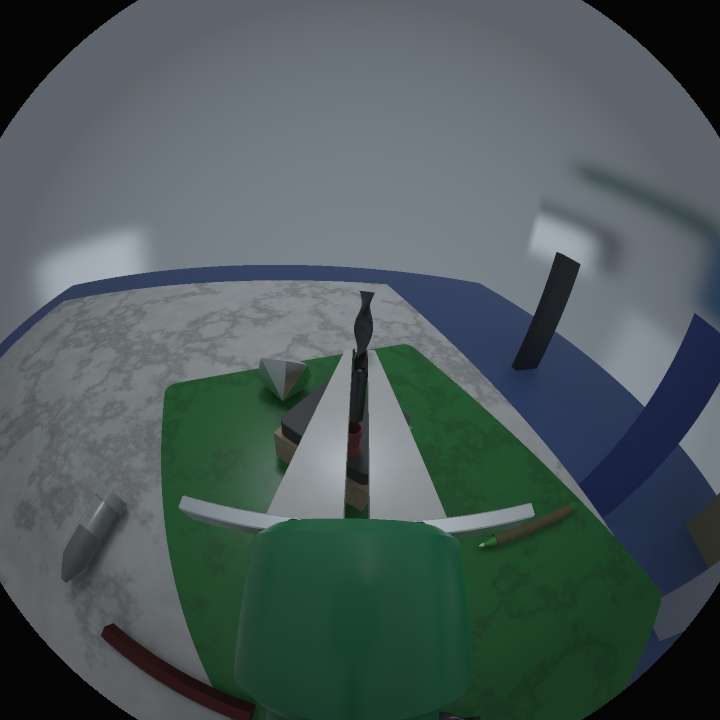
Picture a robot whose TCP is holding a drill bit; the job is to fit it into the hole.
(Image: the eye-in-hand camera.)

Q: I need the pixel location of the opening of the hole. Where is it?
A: (351,426)
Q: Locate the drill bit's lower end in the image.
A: (354,419)
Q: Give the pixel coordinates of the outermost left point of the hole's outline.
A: (343,425)
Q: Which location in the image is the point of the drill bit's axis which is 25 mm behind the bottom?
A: (358,383)
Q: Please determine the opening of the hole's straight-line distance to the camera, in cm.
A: 17.8 cm
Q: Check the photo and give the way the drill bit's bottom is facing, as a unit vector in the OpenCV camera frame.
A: [-0.09, 0.95, 0.30]
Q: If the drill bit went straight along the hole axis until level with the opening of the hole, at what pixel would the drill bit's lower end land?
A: (352,429)
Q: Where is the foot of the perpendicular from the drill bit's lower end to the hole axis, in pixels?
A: (353,417)
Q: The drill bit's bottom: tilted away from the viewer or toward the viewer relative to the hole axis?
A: Toward
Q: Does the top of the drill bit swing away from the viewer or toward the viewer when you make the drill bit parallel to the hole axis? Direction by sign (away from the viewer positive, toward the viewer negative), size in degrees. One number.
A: -15
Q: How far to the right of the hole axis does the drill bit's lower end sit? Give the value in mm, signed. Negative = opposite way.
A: 0.7
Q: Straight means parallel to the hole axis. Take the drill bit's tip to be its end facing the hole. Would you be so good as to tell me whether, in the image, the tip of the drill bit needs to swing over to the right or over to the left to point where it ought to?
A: It needs to swing 5° over to the left.
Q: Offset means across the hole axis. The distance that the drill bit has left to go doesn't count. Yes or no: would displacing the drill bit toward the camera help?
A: No
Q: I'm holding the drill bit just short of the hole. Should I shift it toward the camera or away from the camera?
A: I should shift it away from the camera.
